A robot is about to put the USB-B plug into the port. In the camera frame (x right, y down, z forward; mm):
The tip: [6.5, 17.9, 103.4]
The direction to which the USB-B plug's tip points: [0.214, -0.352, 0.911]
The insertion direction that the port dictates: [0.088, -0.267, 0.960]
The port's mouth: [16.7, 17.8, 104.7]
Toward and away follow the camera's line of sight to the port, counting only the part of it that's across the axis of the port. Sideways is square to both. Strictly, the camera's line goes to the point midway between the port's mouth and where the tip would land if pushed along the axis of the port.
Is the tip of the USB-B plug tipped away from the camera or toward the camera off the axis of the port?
toward

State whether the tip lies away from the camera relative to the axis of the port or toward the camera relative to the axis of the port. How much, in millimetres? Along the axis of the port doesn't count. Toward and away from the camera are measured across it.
toward, 0.9 mm

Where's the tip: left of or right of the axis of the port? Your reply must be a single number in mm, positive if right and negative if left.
-9.9

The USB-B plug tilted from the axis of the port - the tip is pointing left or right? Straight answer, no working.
right
